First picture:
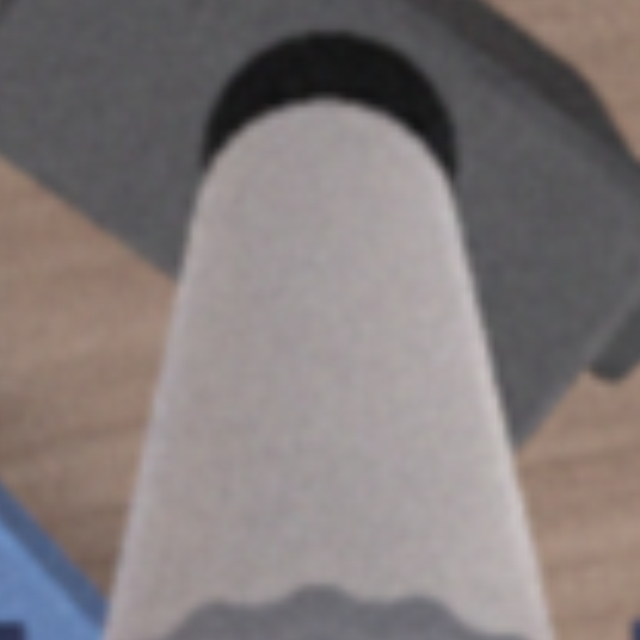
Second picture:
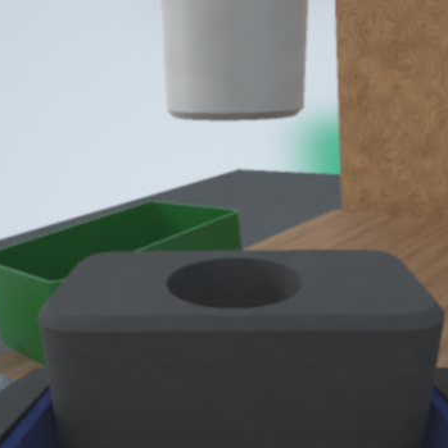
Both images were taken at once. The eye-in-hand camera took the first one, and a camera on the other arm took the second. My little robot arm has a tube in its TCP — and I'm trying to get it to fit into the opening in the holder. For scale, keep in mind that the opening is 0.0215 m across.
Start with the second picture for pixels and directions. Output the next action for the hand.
It's lined up and straight, so guide it straight in.
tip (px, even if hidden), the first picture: (324, 230)
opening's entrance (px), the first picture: (329, 159)
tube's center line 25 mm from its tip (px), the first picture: (324, 318)
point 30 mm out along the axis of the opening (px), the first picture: (330, 243)
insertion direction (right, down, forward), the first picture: [0.03, -0.29, 0.96]
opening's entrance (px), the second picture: (234, 280)
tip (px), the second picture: (234, 115)
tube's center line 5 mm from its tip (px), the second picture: (234, 76)
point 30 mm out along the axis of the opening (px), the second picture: (232, 75)
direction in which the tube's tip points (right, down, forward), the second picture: [0.02, 0.92, 0.40]
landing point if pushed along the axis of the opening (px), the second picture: (235, 279)
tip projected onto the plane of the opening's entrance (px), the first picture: (323, 162)
